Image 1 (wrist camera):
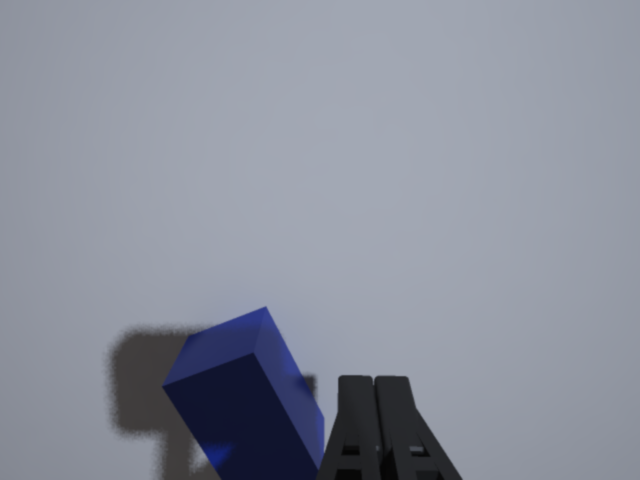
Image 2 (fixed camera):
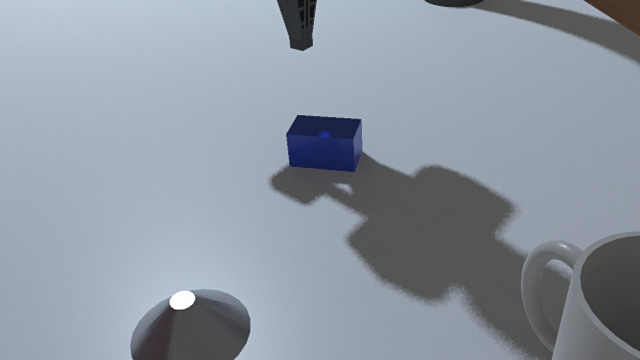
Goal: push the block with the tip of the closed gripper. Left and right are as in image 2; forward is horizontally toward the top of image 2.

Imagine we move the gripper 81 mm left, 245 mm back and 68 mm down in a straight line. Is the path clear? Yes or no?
No
